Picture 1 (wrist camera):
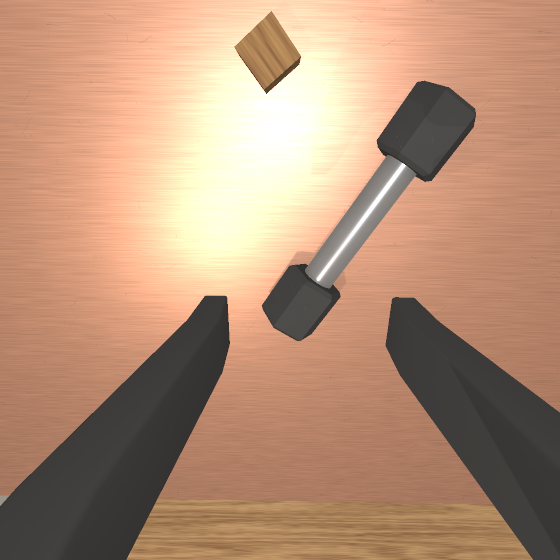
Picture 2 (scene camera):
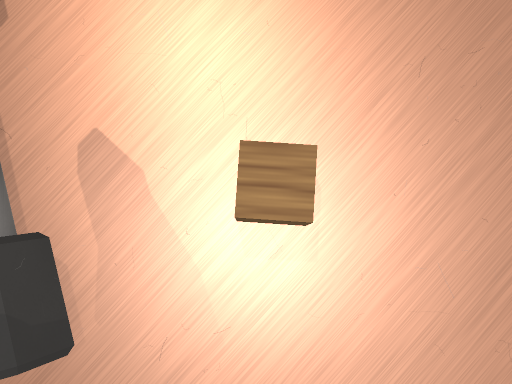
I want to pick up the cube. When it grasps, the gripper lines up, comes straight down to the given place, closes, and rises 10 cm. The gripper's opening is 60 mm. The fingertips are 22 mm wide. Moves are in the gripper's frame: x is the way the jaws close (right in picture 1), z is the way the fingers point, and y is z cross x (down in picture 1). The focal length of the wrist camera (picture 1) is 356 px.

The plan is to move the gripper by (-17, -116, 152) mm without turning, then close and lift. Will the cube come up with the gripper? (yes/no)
yes

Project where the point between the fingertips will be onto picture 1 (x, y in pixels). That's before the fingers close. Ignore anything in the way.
(274, 48)

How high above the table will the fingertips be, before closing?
7 mm
